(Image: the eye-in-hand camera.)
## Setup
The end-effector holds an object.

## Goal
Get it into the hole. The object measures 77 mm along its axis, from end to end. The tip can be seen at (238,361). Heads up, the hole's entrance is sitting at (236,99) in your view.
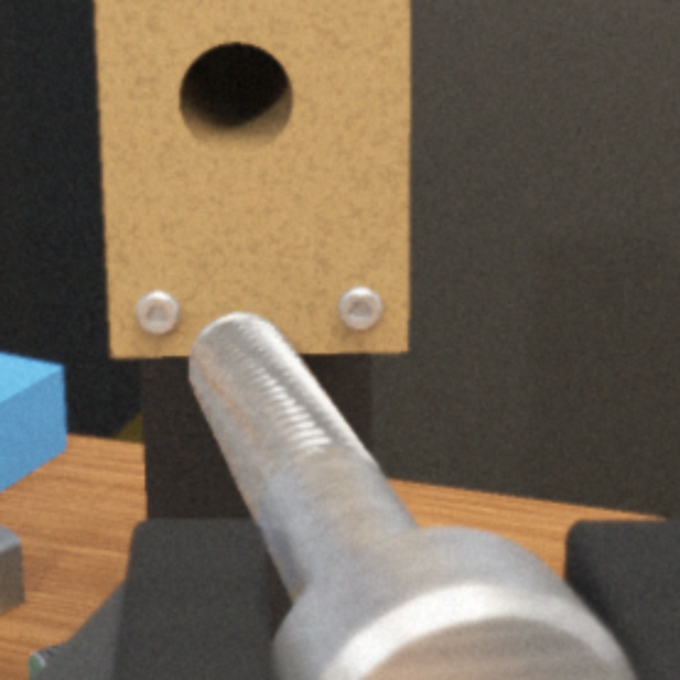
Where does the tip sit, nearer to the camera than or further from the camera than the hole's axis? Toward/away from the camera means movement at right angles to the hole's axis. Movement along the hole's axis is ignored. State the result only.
Further

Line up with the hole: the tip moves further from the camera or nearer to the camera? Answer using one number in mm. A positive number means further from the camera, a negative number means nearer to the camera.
-29.9

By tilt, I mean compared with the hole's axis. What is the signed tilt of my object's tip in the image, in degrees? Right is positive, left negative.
-11°

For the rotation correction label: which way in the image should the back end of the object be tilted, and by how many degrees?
Left, 11°

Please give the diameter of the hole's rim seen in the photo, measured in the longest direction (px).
115

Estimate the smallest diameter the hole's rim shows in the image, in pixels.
112

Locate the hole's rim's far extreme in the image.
(236,154)

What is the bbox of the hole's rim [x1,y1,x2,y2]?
[179, 42, 293, 154]

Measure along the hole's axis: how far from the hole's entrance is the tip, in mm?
Can't tell exactly when looking along the axis: roughly 0 to 14 mm. A side view would help.

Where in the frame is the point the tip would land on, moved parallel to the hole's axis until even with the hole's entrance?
(238,357)

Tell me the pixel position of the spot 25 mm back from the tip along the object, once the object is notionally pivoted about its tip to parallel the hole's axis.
(239,458)
